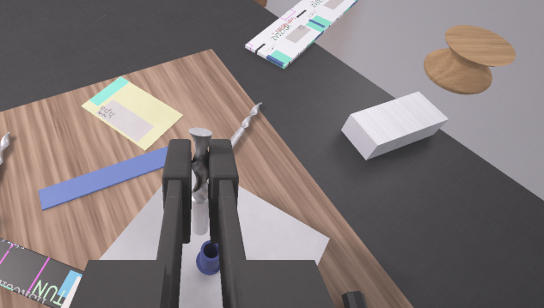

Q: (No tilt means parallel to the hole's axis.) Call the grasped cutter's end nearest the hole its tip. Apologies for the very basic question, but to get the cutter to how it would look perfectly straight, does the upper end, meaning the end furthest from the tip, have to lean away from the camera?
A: No

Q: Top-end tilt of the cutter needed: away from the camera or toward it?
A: The top end needs tilting 3° toward the camera.

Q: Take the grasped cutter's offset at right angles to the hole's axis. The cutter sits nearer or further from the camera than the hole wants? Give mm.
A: Further, 2 mm.

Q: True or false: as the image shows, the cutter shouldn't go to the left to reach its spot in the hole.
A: True

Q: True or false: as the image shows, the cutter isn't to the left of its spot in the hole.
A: False

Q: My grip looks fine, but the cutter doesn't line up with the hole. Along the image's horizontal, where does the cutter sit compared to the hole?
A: To the left of it.

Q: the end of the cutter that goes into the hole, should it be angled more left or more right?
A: left

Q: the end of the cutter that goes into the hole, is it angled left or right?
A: right

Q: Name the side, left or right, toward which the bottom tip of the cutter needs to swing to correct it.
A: left
